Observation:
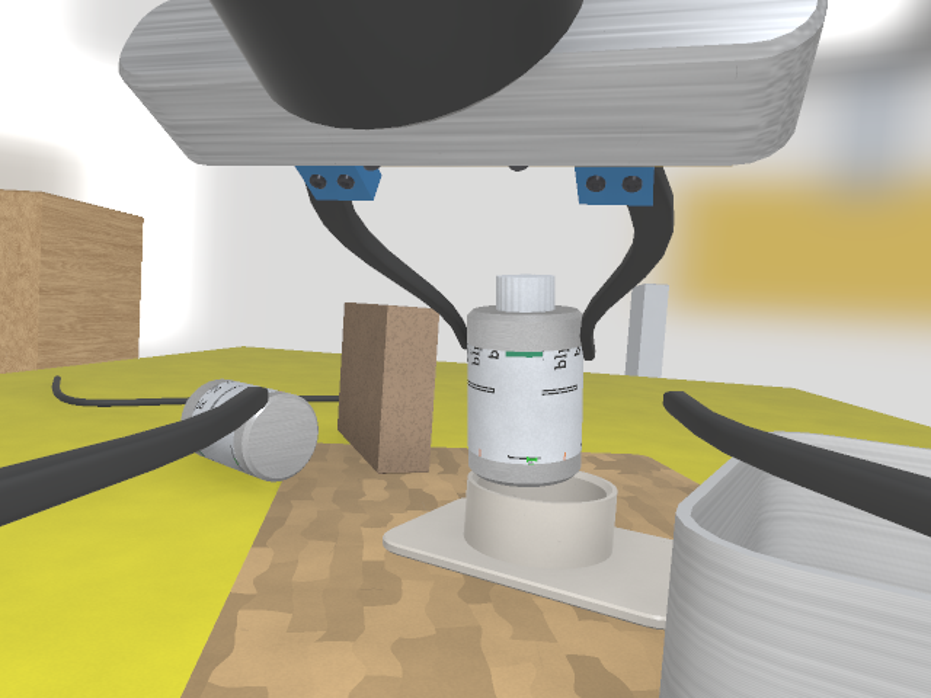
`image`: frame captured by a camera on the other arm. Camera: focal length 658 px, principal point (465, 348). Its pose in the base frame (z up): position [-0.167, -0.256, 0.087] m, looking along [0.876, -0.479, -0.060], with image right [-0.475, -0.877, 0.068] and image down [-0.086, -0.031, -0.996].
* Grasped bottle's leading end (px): (524, 468)
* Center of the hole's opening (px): (541, 481)
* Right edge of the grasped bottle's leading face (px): (575, 470)
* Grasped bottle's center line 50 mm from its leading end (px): (525, 337)
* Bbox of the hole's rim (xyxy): [477, 465, 606, 500]
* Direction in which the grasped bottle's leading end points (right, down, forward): [0.01, 0.99, 0.16]
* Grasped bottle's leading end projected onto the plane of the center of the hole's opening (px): (523, 477)

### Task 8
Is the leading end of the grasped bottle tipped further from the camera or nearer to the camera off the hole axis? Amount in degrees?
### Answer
Further, 6 degrees

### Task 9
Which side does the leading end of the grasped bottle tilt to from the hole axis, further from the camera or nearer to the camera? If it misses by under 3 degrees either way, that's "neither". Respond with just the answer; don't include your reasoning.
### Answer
Further

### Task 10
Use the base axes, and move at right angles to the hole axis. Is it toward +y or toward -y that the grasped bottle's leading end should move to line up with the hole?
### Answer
-y

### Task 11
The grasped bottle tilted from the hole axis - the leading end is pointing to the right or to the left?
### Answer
Right

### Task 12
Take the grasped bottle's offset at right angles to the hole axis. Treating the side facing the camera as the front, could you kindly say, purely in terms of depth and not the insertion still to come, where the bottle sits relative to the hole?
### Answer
Behind it

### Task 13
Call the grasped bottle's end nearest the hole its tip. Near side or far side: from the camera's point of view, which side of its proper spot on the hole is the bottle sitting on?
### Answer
Far side

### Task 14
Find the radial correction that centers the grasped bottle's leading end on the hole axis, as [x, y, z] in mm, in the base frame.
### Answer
[-7.2, -3.2, 0.0]

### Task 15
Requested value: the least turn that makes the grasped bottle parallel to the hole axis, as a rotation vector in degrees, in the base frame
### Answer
[7, 3, 0]

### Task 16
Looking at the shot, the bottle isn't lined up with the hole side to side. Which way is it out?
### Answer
Left

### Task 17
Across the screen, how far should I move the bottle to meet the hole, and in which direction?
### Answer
6.8 mm to the right

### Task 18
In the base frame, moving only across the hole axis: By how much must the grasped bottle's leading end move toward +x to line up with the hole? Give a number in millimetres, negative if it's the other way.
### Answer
-7.2
